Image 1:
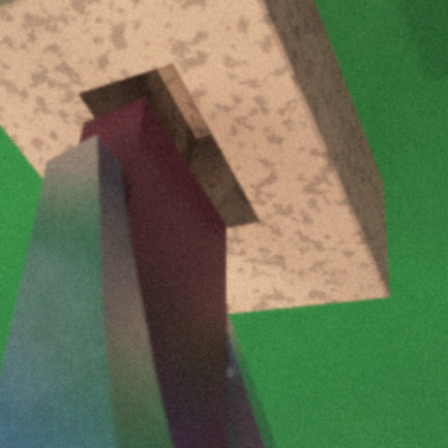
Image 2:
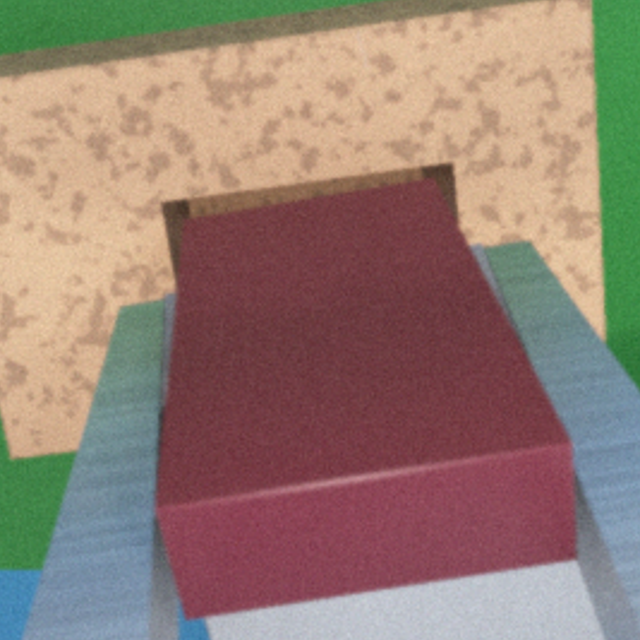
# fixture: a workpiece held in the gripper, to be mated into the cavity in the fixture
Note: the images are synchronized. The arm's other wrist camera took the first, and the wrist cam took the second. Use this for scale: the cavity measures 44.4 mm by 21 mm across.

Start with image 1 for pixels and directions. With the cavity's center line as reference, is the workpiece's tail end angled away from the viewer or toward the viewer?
toward
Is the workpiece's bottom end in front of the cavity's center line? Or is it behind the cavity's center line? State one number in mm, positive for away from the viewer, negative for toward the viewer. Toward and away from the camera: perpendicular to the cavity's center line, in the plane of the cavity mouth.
1.5
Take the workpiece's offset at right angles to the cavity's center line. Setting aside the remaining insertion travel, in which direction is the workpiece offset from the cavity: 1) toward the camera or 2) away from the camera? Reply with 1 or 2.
2
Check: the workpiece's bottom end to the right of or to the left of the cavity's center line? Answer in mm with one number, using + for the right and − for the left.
-2.2
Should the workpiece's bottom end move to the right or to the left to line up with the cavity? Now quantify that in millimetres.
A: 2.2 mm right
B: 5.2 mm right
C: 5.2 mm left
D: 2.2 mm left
A
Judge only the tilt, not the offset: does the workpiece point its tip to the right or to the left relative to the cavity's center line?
left
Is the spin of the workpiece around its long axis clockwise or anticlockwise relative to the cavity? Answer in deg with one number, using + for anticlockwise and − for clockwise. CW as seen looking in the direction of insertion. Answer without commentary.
2
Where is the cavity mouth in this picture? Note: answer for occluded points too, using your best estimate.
[173, 161]
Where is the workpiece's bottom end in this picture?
[159, 175]
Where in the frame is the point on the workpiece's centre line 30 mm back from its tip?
[146, 289]
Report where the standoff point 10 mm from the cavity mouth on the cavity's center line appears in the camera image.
[165, 195]
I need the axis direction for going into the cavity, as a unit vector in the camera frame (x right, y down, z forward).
[0.24, -0.71, 0.66]
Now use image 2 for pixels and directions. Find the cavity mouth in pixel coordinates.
[315, 248]
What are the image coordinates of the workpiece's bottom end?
[314, 239]
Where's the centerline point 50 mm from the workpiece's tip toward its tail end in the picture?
[355, 452]
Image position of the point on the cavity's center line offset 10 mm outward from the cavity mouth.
[318, 270]
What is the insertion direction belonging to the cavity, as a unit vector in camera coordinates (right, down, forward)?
[-0.01, -0.29, 0.96]
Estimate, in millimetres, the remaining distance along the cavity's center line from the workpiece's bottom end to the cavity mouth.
3.7 mm
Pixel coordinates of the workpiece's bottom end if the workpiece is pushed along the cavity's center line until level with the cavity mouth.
[313, 231]
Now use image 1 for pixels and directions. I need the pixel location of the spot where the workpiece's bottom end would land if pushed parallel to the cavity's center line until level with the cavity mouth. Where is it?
[162, 163]
